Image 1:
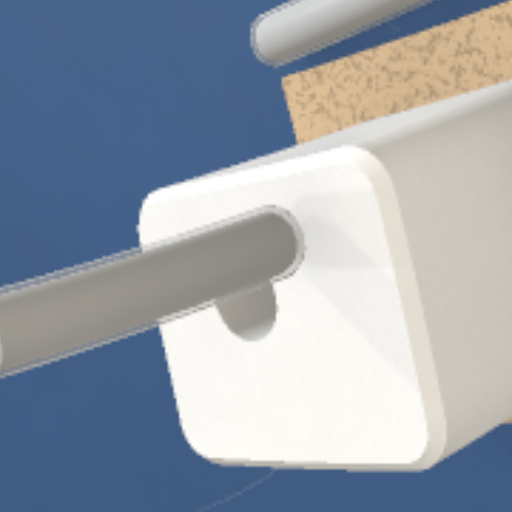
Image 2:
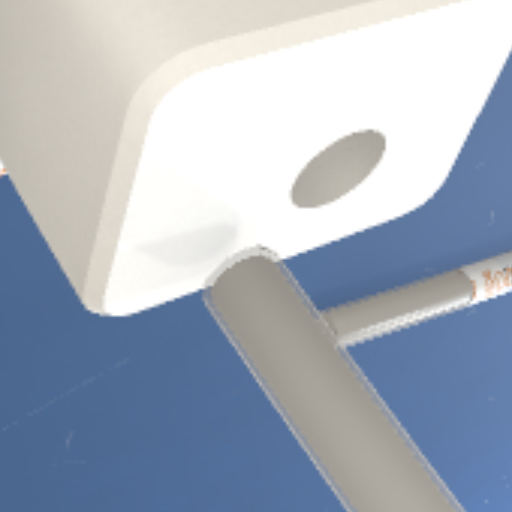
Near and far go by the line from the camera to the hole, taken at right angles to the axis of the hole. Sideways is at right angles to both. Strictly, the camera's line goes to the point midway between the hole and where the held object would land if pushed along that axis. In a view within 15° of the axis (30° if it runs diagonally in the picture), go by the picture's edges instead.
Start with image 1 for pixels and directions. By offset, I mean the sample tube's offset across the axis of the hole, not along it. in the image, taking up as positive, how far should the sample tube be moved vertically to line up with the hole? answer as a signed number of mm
-5.8 mm
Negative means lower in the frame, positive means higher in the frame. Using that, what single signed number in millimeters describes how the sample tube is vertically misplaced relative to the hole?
+5.8 mm
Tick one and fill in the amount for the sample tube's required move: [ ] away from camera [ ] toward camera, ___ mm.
Away from camera, 16.0 mm
